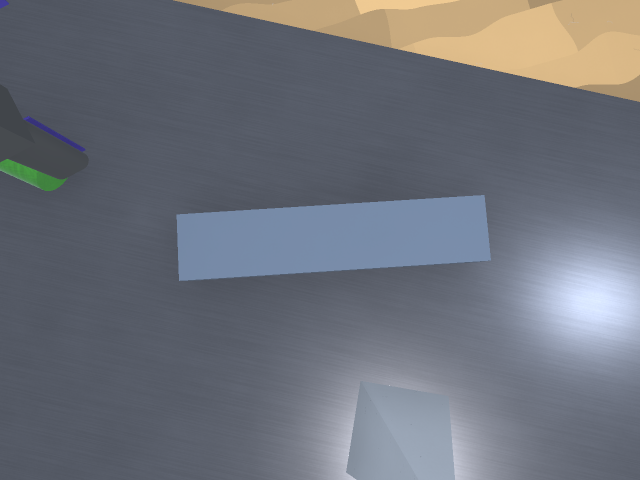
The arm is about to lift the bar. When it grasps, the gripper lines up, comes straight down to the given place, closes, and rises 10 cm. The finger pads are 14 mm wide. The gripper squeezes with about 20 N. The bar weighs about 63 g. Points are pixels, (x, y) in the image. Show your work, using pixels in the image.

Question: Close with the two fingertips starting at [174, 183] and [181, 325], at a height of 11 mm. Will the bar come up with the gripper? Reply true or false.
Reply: Way in: clear.
The fingers overlap it by 7 mm from their tips.
Width at the pads: 28 mm
Once gripped, the pads press on it head-on.
Weight: about 63 g
Center of mass: [332, 239], 67 mm horizontally from the middle of where it's gripped
The pads can hold that.
Answer: true
